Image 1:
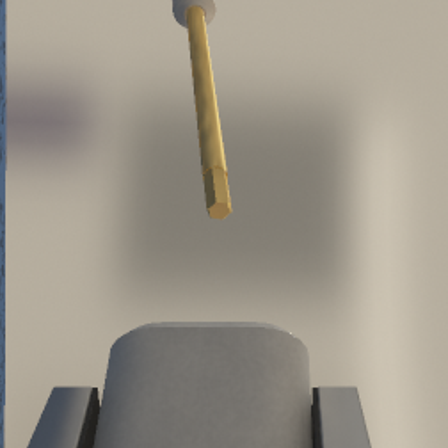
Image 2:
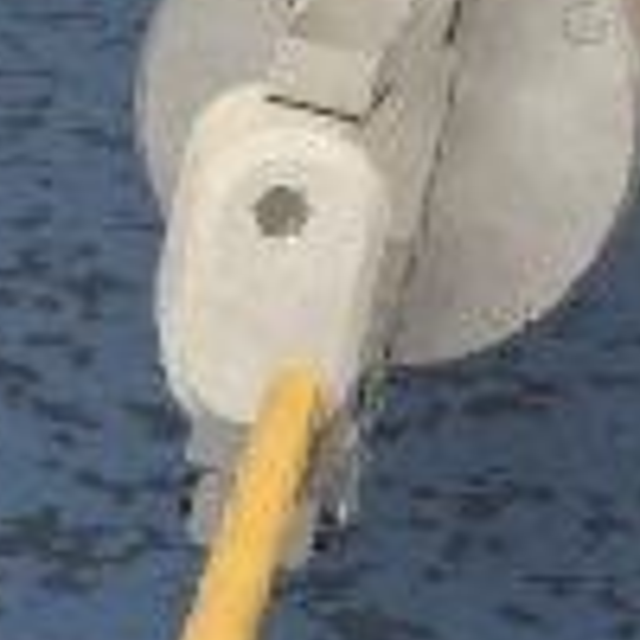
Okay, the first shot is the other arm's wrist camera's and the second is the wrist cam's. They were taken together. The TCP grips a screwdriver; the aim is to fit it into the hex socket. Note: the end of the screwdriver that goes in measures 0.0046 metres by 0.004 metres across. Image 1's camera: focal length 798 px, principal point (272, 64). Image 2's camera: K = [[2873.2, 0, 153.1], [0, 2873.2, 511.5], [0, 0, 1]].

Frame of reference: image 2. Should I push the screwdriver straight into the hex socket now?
No. Tilt the screwdriver's tail end 13° right, pivoting on its leading end. Roll it 12° counterclockwise, as seen from its tail end. Move the screwdriver 3.1 mm right and 6.6 mm to the near side. Then guide it straight in.
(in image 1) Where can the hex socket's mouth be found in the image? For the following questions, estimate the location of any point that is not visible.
(259, 352)
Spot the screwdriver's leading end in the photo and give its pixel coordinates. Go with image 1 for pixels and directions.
(219, 210)
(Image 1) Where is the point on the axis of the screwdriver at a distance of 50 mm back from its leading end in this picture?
(202, 73)
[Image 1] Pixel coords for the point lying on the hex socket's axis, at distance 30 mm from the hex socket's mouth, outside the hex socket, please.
(261, 197)
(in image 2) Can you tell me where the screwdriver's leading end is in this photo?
(297, 387)
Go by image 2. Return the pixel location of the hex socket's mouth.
(282, 213)
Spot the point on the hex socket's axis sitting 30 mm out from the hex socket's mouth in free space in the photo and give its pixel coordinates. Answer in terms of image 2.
(315, 311)
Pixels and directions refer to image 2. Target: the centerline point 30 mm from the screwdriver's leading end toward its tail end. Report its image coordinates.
(244, 556)
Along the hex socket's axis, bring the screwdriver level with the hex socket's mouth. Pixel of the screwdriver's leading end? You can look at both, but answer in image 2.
(269, 294)
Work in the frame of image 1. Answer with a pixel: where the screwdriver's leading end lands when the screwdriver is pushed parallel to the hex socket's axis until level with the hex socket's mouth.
(210, 350)
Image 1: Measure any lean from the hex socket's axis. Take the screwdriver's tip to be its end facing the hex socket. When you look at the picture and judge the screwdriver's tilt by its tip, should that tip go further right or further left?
The tip should go further left.
